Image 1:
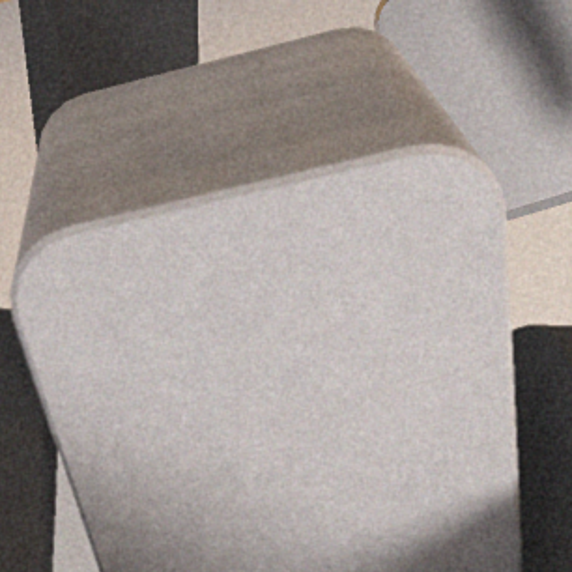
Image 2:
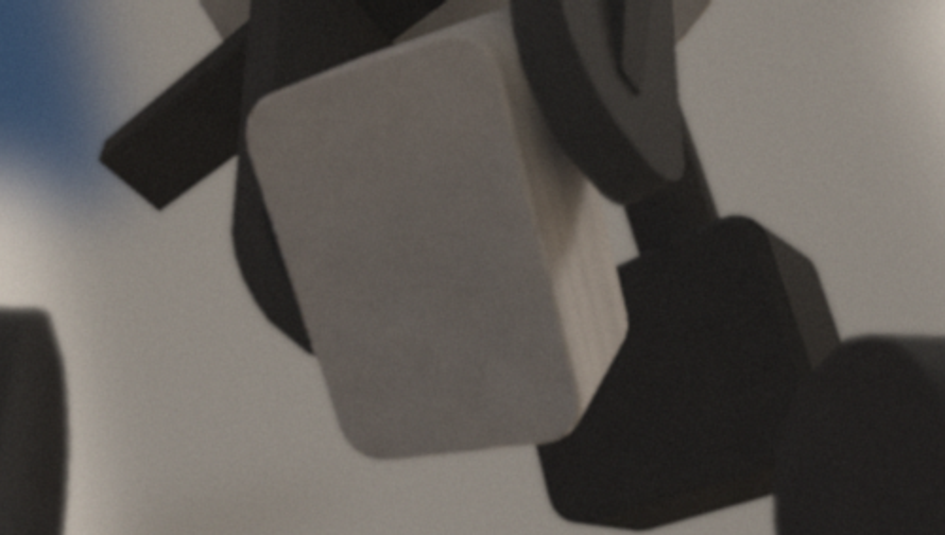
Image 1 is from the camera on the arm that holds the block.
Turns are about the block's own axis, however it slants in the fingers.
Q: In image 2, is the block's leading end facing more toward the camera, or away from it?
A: toward
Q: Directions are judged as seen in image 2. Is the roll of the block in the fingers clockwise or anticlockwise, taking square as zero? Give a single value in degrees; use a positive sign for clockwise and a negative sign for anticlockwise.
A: 16
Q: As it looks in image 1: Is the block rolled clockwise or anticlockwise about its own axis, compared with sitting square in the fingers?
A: anticlockwise
